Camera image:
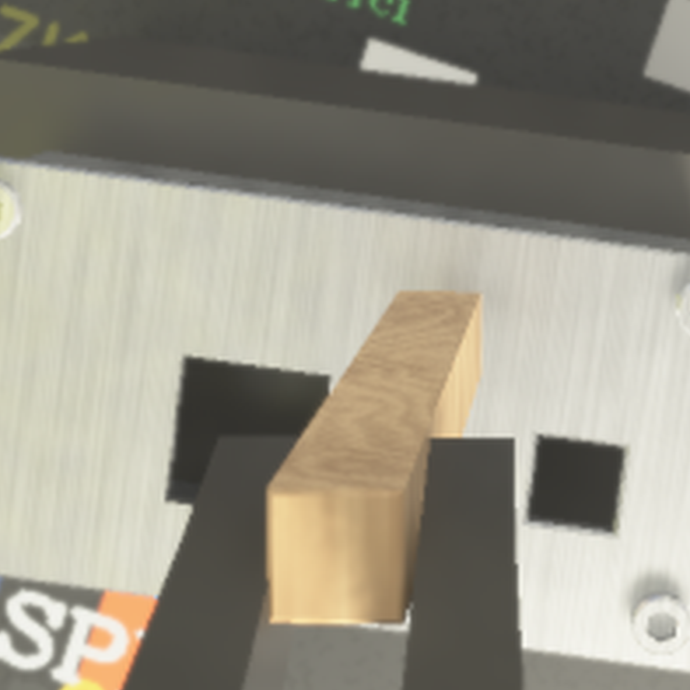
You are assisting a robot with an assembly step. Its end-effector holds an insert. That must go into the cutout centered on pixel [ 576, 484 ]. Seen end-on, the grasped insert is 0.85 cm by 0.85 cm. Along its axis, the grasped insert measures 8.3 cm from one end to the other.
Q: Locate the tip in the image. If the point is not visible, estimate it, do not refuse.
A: [440, 331]

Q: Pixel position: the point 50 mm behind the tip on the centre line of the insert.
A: [389, 440]

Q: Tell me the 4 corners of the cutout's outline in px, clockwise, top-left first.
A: [538, 435], [626, 447], [613, 534], [526, 521]

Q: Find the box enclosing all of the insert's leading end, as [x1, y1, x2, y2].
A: [399, 290, 481, 373]

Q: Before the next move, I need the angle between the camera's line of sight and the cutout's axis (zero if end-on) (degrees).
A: 14.2°

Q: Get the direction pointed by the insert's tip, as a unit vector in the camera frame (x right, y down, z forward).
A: [0.05, -0.08, 1.00]

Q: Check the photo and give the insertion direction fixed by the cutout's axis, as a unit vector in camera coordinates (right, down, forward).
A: [0.03, -0.08, 1.00]

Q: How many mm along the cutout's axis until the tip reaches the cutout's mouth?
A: Hard to tell when looking along the axis: roughly 0 to 19 mm. A look from the side would help.

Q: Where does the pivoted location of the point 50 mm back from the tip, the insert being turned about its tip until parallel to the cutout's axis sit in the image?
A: [408, 442]

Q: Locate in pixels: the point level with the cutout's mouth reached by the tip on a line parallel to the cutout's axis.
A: [446, 312]

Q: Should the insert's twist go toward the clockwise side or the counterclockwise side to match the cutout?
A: clockwise

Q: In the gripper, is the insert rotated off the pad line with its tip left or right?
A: right

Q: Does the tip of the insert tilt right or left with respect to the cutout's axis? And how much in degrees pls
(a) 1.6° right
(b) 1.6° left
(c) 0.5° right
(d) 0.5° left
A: a

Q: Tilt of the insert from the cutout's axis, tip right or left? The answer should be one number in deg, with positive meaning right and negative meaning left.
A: 1.6

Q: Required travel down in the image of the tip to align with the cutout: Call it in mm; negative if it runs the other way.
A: 19.0

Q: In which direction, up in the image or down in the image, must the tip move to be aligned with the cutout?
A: down
